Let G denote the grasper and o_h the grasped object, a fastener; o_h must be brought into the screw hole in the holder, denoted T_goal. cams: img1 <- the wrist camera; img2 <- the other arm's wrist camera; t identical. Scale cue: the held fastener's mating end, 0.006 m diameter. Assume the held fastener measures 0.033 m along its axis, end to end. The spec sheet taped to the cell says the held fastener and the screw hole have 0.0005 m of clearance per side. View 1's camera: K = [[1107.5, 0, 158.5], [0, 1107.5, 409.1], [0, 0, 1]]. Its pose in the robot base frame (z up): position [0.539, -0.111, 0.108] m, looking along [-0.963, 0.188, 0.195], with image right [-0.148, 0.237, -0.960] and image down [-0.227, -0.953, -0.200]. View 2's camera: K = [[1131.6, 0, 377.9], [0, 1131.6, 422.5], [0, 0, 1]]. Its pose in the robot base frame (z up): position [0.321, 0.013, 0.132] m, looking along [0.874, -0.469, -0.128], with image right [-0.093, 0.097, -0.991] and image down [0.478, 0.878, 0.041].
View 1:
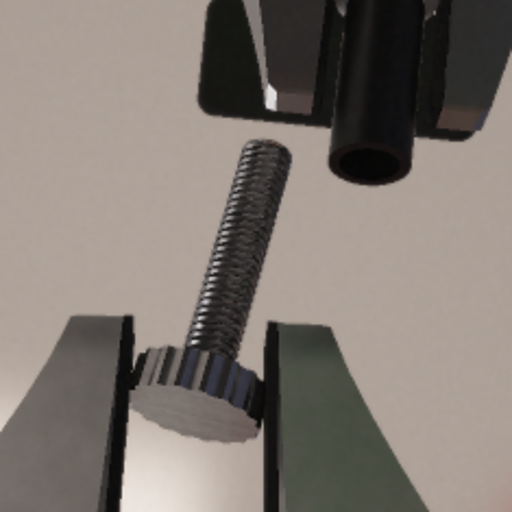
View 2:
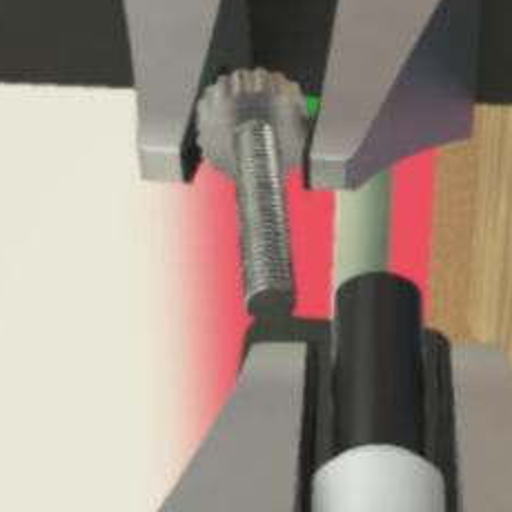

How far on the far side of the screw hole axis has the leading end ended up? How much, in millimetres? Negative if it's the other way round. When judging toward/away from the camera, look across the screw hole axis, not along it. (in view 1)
-2.9

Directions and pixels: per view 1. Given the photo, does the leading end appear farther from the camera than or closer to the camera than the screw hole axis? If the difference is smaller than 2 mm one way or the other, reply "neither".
closer

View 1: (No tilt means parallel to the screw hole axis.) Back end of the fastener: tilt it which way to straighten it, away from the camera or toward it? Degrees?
Away from the camera, 4°

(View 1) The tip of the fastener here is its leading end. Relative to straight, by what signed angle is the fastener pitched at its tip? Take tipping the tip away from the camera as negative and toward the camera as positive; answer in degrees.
-4°
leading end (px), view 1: (267, 153)
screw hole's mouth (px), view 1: (369, 164)
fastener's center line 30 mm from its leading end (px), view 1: (199, 391)
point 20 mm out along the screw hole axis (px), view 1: (352, 325)
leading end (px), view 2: (271, 305)
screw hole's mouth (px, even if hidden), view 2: (378, 301)
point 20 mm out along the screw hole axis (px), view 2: (378, 168)
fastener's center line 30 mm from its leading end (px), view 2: (254, 130)
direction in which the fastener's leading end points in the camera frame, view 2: [0.12, 0.79, -0.60]
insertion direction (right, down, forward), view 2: [0.00, 0.83, -0.56]
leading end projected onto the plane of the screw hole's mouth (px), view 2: (270, 316)
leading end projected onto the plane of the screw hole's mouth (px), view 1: (269, 142)

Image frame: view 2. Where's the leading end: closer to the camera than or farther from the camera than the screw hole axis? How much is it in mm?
farther, 3.2 mm

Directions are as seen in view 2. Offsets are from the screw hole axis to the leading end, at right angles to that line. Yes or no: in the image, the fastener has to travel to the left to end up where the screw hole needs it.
No

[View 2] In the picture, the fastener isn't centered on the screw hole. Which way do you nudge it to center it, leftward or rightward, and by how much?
Rightward, 11.5 mm
